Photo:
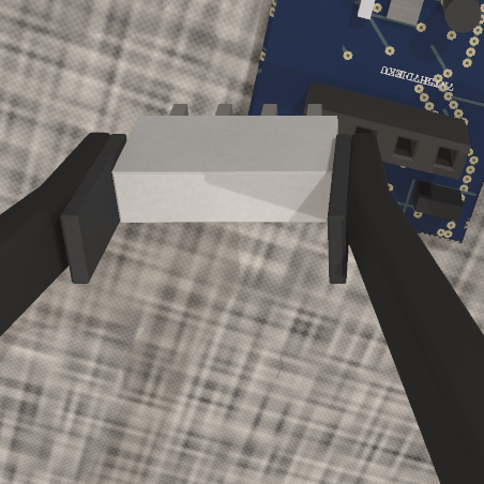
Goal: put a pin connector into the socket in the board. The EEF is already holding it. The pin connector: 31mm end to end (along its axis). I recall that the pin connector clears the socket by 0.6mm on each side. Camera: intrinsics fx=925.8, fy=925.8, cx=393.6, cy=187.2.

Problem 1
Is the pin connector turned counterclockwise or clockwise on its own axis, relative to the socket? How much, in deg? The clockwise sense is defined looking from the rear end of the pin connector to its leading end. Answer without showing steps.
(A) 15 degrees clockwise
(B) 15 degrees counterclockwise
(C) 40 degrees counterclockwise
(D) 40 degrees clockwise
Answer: B

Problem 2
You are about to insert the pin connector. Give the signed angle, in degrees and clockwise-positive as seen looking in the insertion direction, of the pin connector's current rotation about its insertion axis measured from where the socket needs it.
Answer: -15°

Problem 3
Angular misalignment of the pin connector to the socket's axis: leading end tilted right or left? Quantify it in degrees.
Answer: Left, 1 degree

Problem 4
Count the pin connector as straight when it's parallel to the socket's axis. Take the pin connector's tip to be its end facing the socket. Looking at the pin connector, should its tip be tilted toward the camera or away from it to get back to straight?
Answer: away

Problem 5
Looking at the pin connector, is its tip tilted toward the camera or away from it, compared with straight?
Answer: toward

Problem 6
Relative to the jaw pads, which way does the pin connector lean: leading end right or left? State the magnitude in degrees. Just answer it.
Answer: Left, 1 degree

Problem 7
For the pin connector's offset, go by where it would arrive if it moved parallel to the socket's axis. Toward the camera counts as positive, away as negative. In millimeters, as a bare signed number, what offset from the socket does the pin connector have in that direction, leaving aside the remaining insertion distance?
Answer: 3.1

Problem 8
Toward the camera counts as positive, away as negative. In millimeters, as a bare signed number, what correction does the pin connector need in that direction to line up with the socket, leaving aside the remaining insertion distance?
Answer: -3.1

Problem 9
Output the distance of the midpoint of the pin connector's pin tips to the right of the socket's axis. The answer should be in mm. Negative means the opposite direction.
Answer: -25.5

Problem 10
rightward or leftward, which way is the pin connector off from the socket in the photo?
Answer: leftward
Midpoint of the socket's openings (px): (384, 143)
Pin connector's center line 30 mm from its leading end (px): (225, 196)
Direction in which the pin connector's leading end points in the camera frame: [-0.02, -0.51, 0.86]
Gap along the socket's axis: 1.8 mm
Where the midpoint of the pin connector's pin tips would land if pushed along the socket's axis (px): (249, 106)
